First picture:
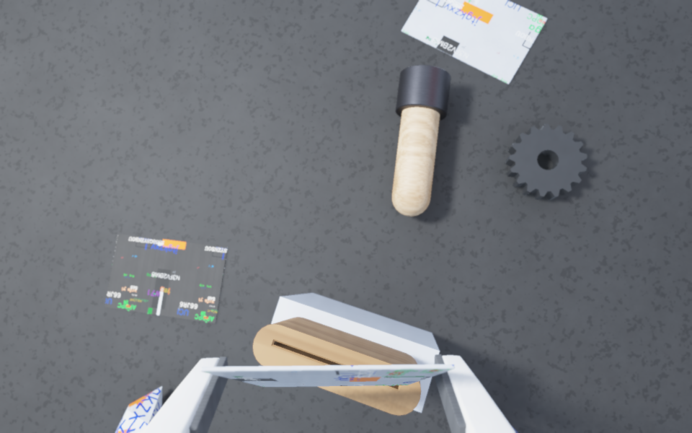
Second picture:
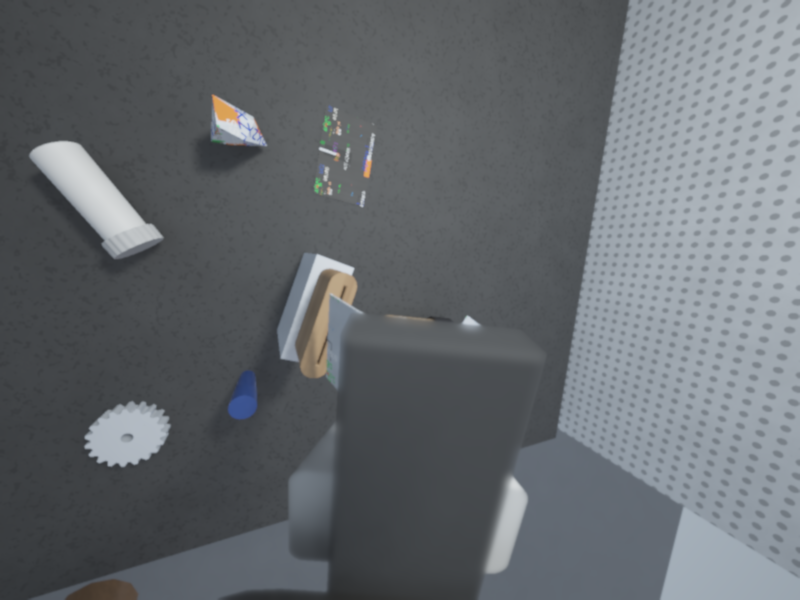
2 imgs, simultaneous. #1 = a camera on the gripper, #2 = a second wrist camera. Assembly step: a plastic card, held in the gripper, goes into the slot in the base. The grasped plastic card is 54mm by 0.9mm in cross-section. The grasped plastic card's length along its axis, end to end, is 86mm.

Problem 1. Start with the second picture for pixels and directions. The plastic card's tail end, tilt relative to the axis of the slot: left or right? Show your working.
Tip at (328, 336)
10 mm back along its center line: (335, 343)
If it were straight, that would be at (331, 341)
The difference has a component of 4.1 px right
At about 1.77 px/mm, that's 4.1 / 1.77 = 2.3 mm
Its tail end leans asin(2.3 / 10) = 13° that way, so its tip points left
Answer: right
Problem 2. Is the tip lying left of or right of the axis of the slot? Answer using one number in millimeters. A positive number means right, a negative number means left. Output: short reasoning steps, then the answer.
Tip at (328, 336), slot at (331, 325)
Gap along the axis ≈ 14.9 mm
Pushed straight in, it lands at (323, 330)
Its miss has a component of 7.9 px left
Scale that way ≈ 1.57 px/mm
Offset = 7.9 / 1.57 = 5.0 mm
Answer: -5.0
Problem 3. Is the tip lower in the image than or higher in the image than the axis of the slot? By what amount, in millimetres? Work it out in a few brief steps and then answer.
Tip at (328, 336), slot at (331, 325)
Gap along the axis ≈ 14.9 mm
Pushed straight in, it lands at (323, 330)
Its miss has a component of 3.6 px down in the image
Scale that way ≈ 1.49 px/mm
Offset = 3.6 / 1.49 = 2.4 mm
Answer: lower, 2.4 mm
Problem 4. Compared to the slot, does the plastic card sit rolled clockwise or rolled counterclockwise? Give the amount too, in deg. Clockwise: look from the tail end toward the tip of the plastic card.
counterclockwise, 19°
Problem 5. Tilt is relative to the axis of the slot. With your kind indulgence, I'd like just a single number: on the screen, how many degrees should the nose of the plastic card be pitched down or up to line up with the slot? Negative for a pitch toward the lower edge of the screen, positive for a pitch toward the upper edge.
-8°
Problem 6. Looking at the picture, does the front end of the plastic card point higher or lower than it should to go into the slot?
higher
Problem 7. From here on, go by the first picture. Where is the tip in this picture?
(335, 384)
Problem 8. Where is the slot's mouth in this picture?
(334, 364)
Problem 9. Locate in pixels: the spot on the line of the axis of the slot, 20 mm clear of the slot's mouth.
(326, 374)
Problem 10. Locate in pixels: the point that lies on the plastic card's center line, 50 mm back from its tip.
(332, 377)
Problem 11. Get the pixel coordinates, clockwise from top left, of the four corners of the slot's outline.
(275, 341), (397, 385), (396, 389), (274, 345)
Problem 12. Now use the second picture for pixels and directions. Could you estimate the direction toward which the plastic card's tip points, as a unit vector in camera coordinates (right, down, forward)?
[-0.61, -0.28, 0.74]
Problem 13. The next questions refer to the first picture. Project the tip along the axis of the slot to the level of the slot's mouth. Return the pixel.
(341, 377)
